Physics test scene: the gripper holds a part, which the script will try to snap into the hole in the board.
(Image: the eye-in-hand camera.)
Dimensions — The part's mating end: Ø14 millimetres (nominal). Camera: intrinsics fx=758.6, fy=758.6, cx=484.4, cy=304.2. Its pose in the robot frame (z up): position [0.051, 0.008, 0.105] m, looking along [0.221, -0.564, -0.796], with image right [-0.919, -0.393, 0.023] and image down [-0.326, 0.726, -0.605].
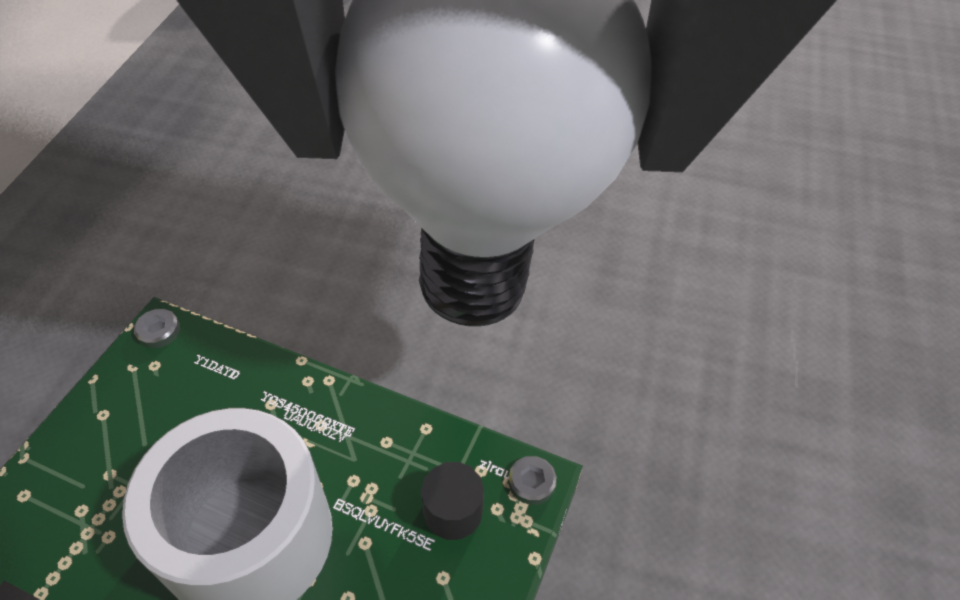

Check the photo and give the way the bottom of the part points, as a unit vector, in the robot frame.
[0.05, 0.02, -1.00]
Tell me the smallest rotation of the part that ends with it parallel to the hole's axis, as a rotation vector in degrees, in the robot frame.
[-1, 3, 0]
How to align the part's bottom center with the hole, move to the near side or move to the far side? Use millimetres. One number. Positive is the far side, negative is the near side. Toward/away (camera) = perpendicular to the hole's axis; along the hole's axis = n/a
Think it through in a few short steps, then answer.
Bottom at [472, 286], hole at [219, 488]
Gap along the axis ≈ 3.1 mm
Pushed straight in, it lands at [472, 300]
Its miss has a component of 126.4 px to the far side
Scale that way ≈ 6.95 px/mm
Offset = 126.4 / 6.95 = 18.2 mm
Final answer: -18.2
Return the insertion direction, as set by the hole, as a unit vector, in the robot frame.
[0.00, 0.00, -1.00]
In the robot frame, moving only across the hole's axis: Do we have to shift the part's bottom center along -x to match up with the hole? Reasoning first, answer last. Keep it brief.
Move right ≈ -34.2 mm, along [-0.78, -0.63, 0.00]
Move to the far side ≈ -18.2 mm, along [0.63, -0.78, 0.00]
x: -34.2 × -0.78 + -18.2 × 0.63 = 15.2 mm
Final answer: No
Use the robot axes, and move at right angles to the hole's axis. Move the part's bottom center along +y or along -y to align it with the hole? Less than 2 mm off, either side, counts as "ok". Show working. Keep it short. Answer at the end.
Move right ≈ -34.2 mm, along [-0.78, -0.63, 0.00]
Move to the far side ≈ -18.2 mm, along [0.63, -0.78, 0.00]
y: -34.2 × -0.63 + -18.2 × -0.78 = 35.7 mm
Final answer: +y
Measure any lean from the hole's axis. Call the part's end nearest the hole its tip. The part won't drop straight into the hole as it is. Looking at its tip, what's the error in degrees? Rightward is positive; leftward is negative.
-3°
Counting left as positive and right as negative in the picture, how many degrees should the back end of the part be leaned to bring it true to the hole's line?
3°
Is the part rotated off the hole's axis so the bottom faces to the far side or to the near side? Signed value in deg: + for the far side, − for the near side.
+1
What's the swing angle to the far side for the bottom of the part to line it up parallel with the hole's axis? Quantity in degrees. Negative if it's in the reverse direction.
-1
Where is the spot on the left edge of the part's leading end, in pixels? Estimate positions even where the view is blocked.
[422, 295]
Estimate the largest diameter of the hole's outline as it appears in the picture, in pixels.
145 px
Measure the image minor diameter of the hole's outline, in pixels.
116 px
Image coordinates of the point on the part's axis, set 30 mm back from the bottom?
[491, 97]
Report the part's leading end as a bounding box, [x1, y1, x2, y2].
[420, 247, 523, 328]
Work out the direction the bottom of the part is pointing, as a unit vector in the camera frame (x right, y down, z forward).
[-0.08, 0.60, 0.79]
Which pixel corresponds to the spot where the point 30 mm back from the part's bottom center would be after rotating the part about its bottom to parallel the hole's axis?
[475, 96]
